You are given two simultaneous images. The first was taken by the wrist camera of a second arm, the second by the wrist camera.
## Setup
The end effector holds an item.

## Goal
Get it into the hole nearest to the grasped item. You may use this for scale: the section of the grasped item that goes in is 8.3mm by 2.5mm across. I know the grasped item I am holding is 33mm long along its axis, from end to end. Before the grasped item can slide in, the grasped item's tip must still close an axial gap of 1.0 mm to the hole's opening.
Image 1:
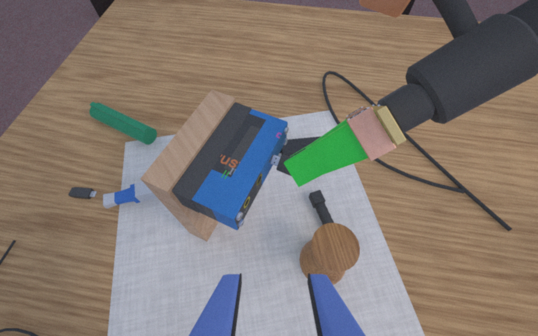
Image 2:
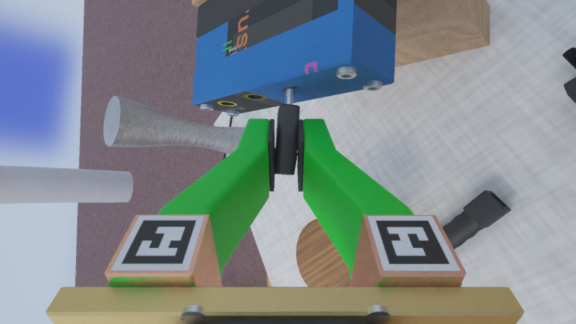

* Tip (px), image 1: (272, 159)
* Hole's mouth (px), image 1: (271, 158)
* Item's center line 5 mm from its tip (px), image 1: (277, 161)
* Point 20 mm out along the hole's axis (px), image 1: (292, 167)
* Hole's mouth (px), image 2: (289, 88)
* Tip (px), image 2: (289, 91)
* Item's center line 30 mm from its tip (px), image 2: (284, 165)
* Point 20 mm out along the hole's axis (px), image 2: (287, 138)
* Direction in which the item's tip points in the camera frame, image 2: [0.06, -1.00, 0.07]
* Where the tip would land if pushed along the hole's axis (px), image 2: (289, 88)
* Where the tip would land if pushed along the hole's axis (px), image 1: (271, 158)

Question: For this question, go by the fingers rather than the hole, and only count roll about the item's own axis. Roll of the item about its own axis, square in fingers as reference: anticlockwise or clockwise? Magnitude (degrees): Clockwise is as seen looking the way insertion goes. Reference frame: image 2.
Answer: Clockwise, 5.5°

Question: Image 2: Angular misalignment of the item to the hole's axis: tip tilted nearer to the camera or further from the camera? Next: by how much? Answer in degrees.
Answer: 0.0°

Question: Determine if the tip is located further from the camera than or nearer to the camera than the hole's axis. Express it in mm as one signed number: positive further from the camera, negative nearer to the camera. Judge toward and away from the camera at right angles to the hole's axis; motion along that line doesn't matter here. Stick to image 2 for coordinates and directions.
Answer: 0

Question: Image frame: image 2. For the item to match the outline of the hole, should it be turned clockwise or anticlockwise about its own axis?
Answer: Clockwise
